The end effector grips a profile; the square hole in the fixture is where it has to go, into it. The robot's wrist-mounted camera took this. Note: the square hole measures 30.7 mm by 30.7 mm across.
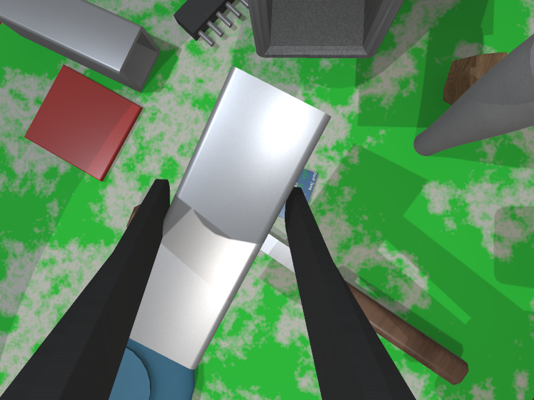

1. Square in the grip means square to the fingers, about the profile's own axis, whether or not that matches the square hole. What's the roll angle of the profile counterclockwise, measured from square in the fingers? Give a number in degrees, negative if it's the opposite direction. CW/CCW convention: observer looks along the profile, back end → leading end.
+11
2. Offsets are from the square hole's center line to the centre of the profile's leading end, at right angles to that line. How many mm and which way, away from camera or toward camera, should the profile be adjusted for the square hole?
3.2 mm toward the camera.
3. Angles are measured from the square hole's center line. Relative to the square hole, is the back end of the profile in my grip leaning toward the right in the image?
No
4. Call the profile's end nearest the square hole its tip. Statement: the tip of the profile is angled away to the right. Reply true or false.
true
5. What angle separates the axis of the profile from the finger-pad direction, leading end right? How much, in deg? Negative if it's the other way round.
+22
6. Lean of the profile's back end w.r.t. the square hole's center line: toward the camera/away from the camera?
Away
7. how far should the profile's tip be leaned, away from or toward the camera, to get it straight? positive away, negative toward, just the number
+15°
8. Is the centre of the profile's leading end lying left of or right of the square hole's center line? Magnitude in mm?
9.9 mm left
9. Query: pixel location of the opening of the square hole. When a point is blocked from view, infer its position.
(320, 26)
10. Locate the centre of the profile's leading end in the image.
(283, 95)
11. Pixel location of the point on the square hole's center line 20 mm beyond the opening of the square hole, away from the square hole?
(316, 94)
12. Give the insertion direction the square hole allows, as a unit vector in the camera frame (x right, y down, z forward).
[0.05, -1.00, 0.02]
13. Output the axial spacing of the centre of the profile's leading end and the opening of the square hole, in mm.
19.3
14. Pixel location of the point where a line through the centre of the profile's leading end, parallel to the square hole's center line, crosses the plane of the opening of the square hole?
(286, 32)
